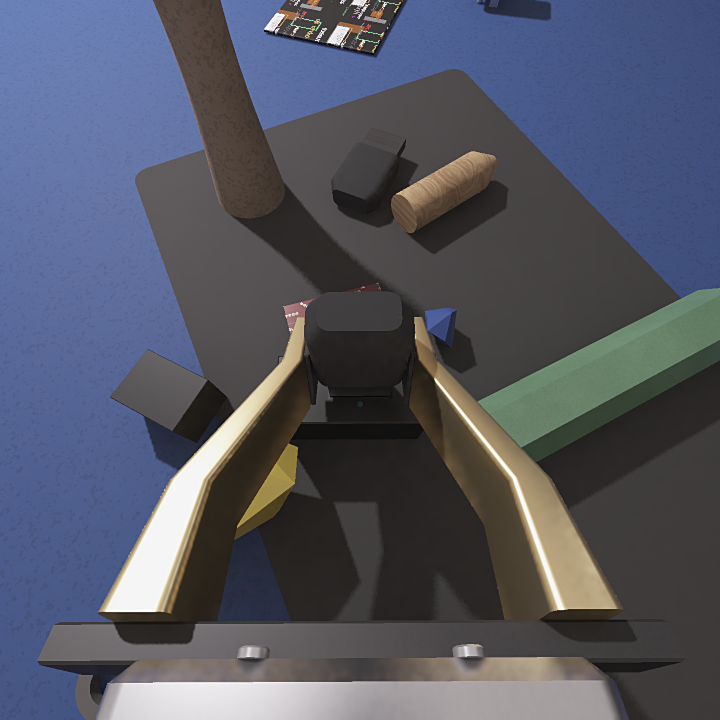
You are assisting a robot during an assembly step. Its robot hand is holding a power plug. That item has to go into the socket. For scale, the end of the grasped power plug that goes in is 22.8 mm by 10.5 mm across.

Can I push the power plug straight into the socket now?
Yes. It's lined up and straight, so slide it straight in.
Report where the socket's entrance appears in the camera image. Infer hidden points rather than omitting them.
(360, 383)
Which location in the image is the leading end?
(360, 382)
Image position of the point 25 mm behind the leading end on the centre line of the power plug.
(359, 357)
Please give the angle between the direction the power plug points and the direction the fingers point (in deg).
68
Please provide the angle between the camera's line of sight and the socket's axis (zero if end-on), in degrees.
19
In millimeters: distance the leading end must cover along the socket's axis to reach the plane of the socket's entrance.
1.3 mm
